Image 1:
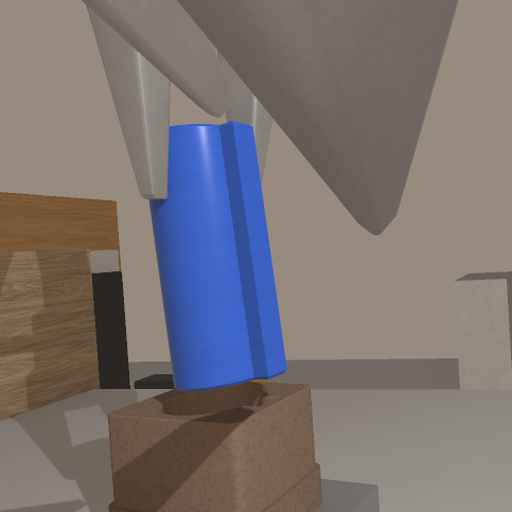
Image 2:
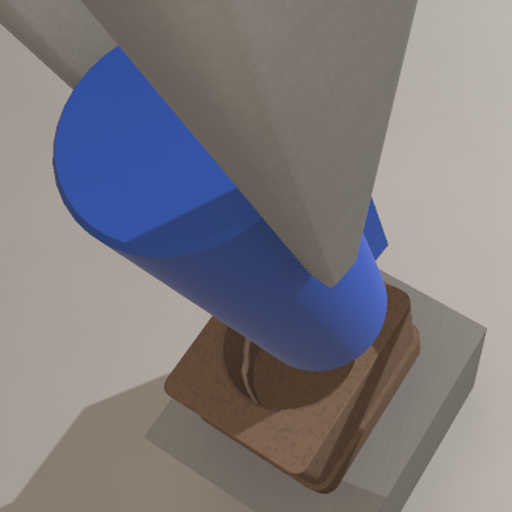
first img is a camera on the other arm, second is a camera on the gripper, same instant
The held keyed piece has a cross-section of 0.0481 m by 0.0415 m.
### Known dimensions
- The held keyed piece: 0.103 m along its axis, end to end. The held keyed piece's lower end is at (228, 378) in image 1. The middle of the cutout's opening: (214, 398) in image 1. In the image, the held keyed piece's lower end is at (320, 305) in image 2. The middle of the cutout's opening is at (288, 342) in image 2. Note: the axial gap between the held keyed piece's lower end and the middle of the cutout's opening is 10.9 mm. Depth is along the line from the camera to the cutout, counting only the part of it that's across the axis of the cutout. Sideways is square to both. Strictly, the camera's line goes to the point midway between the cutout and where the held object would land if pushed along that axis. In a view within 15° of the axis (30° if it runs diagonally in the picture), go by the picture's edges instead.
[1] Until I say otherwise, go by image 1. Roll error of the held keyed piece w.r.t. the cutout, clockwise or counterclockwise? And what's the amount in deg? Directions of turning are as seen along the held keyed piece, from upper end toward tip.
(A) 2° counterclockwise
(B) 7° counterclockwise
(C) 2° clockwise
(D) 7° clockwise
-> D

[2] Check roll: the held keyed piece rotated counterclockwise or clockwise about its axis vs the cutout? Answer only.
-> clockwise

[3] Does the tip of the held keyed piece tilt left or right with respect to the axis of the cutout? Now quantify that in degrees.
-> right, 4°

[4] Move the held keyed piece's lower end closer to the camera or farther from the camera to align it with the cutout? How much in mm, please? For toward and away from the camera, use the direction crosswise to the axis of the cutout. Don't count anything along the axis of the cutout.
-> farther, 13 mm

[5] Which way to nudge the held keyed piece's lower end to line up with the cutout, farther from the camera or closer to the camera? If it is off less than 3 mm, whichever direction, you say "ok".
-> farther

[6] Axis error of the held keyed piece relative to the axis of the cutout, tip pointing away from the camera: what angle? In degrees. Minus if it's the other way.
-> -4
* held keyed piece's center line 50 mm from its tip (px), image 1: (212, 260)
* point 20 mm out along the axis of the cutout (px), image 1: (211, 353)
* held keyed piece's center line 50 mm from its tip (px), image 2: (272, 247)
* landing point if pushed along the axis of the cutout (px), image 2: (326, 316)
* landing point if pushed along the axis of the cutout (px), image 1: (230, 403)
